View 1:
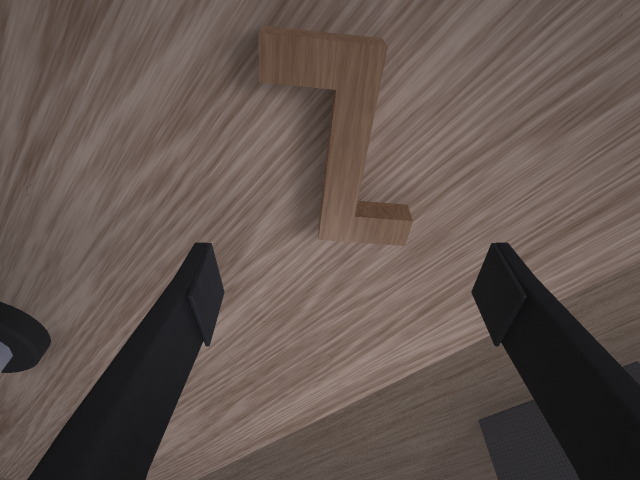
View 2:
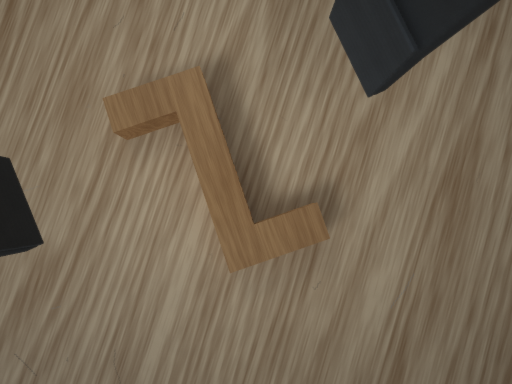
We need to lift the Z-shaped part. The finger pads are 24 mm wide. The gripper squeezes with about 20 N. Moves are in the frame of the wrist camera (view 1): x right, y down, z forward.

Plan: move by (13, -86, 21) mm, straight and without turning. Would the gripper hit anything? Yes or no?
No

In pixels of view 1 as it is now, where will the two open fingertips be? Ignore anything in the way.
(266, 50) and (490, 50)

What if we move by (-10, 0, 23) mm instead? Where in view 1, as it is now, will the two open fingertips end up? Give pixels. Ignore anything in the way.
(211, 264) and (430, 264)

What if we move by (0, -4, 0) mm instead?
(218, 257) and (480, 257)

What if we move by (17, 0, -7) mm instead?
(265, 270) and (542, 270)

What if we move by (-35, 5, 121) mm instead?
(218, 261) and (348, 261)

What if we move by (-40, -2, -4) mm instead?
(94, 264) and (365, 264)

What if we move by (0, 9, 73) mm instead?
(257, 273) and (419, 273)

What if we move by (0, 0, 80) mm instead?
(259, 257) and (416, 257)

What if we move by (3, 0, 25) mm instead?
(242, 263) and (460, 263)
